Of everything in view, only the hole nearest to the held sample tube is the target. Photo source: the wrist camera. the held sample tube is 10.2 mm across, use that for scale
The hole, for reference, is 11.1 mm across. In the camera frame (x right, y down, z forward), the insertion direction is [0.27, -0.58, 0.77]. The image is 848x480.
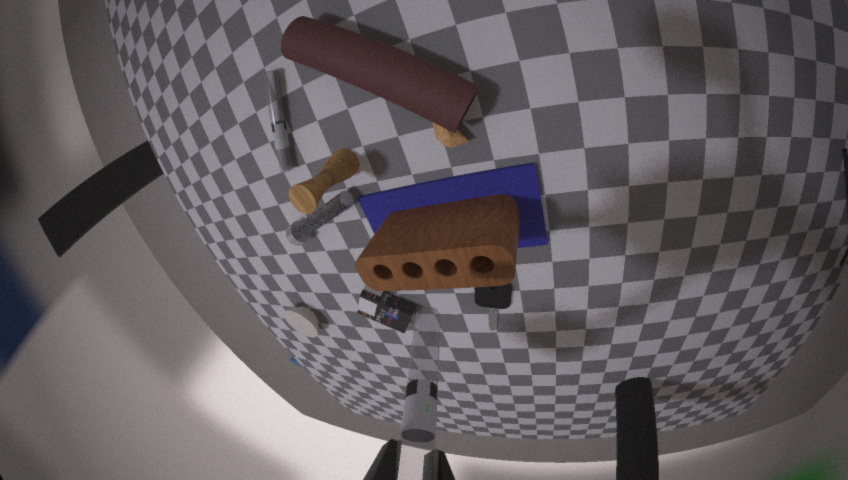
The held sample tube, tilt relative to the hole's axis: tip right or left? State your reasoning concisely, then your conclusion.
Tip at (428,314)
50 mm back along its center line: (418,425)
If it were straight, that would be at (385,427)
The difference has a component of 29.6 px right
At about 3.23 px/mm, that's 29.6 / 3.23 = 9.2 mm
Its rear end leans asin(9.2 / 50) = 11° that way, so its tip points left
Answer: left
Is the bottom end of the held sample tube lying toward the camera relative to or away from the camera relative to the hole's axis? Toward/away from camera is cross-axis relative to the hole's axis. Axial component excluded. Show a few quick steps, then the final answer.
Tip at (428,314), hole at (445,268)
Gap along the axis ≈ 31.6 mm
Pushed straight in, it lands at (446,264)
Its miss has a component of 4.0 px toward the camera
Scale that way ≈ 1.48 px/mm
Offset = 4.0 / 1.48 = 2.7 mm
Answer: toward
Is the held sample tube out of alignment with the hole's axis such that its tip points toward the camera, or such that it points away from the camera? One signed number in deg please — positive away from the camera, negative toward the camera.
11
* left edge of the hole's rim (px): (435,265)
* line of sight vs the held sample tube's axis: 44°
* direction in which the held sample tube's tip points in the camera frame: [0.05, -0.48, 0.88]
